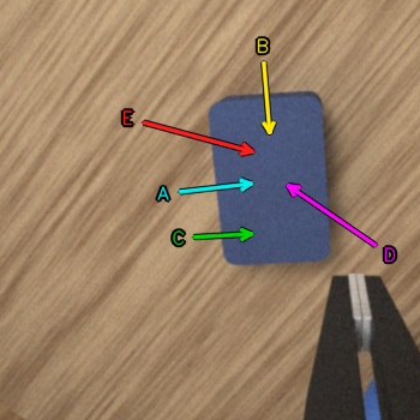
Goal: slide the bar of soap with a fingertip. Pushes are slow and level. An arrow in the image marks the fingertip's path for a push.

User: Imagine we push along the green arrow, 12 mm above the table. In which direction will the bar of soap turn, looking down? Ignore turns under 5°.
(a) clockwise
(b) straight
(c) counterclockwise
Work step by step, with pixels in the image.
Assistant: The push goes from (194, 237) to (251, 234).
In the image, it goes mostly right.
The center of mass is at (273, 177).
The push's line passes below the center of mass.
Pushing right, below the center of mass, turns it counterclockwise.
Answer: c
